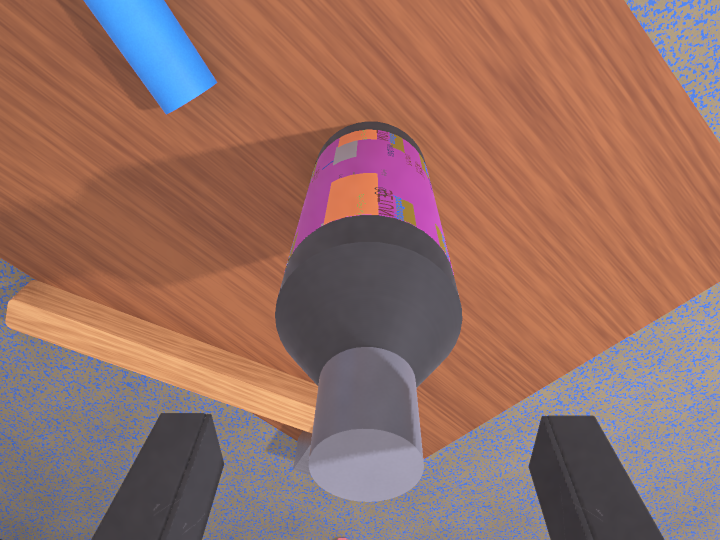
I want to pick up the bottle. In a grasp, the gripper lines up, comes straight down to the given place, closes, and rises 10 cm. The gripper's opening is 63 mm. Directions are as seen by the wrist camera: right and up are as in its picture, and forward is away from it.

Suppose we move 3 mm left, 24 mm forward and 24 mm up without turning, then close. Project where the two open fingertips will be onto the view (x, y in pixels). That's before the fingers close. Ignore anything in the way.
(234, 310) and (488, 310)

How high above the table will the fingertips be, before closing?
163 mm

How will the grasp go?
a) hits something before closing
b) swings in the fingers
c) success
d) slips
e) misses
e

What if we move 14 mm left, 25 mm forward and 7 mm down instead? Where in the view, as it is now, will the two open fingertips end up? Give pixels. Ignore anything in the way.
(190, 432) and (442, 434)

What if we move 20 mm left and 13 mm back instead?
(83, 463) and (442, 467)
